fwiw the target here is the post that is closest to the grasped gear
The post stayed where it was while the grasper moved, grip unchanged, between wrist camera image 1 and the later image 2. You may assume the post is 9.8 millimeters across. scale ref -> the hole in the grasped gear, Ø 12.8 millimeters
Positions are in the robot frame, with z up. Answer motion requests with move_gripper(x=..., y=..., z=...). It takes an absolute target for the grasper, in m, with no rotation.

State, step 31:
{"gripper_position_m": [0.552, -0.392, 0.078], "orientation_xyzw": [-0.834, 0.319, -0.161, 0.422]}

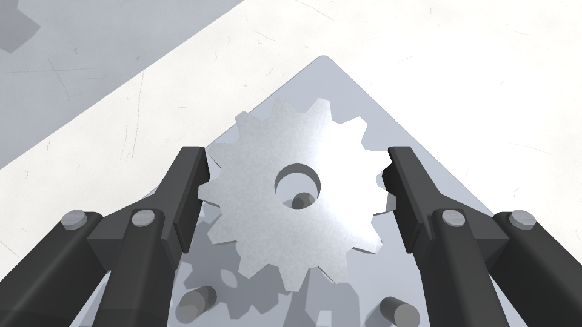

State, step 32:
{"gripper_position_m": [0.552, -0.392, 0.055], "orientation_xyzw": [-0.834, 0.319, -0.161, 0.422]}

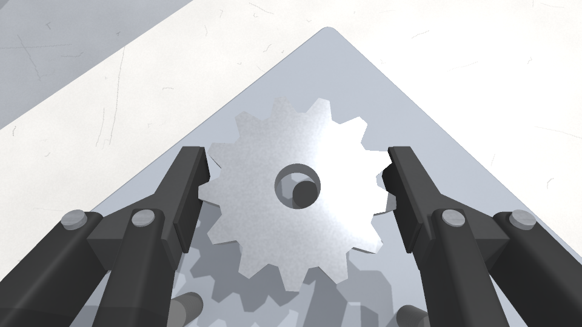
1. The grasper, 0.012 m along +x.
move_gripper(x=0.564, y=-0.392, z=0.055)
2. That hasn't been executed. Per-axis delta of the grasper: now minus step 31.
[0.000, 0.000, -0.023]
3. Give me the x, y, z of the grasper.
[0.552, -0.392, 0.055]
